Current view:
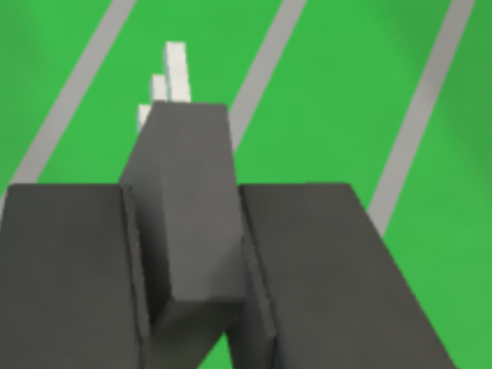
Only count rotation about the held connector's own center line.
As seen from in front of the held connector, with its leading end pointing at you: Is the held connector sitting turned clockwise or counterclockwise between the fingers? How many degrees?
Counterclockwise, 9°
